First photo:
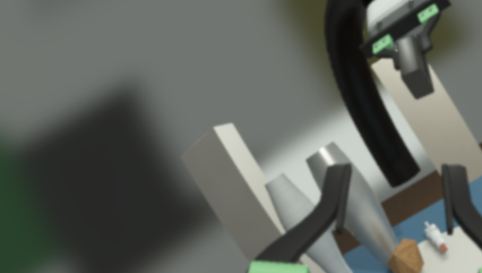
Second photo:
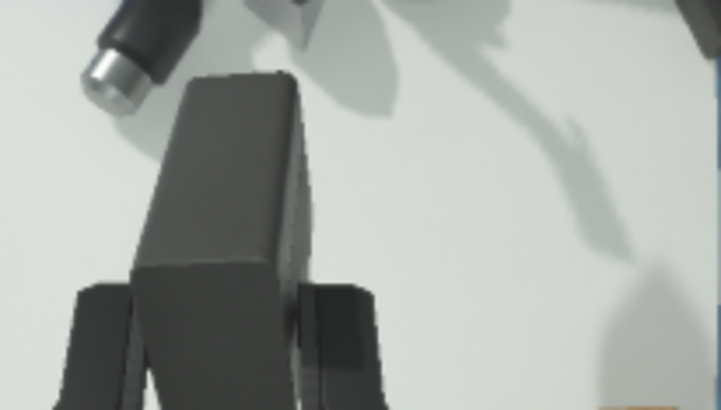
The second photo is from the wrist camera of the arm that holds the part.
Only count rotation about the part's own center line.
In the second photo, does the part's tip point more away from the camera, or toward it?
Away
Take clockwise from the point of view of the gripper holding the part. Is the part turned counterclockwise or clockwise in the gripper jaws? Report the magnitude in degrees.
Counterclockwise, 7°
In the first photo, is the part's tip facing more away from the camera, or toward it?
Toward
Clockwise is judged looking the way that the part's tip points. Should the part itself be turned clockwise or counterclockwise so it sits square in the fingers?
Clockwise
